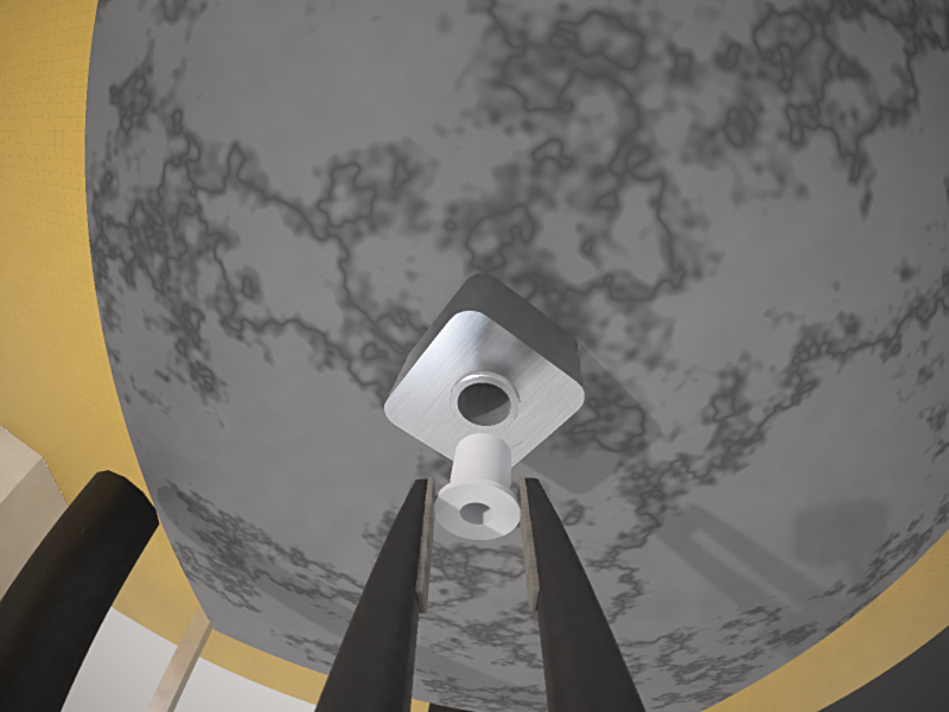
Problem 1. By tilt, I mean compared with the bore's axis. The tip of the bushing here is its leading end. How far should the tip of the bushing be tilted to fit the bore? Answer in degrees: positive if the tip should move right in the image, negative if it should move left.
+2°
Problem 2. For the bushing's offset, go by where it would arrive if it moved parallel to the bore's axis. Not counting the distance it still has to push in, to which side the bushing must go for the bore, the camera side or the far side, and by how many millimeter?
To the camera side, 5 mm.
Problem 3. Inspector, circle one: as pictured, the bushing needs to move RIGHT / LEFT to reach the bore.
Left
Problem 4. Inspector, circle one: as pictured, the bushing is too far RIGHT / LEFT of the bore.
Right
